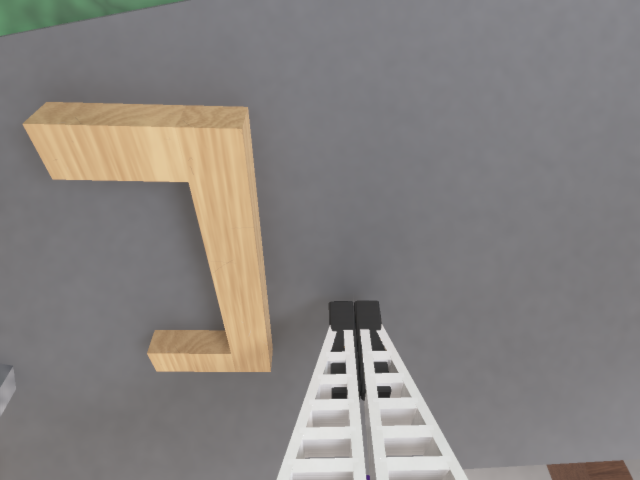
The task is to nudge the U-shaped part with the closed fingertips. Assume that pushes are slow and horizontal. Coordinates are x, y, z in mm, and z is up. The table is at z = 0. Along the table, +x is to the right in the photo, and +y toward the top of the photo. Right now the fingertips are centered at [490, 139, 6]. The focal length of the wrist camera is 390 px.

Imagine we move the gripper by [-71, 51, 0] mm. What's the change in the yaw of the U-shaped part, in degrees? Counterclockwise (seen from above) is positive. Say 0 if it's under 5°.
32

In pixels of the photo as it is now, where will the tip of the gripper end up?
[105, 195]

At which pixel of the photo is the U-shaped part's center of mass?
[213, 275]

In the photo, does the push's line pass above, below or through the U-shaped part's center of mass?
Above it
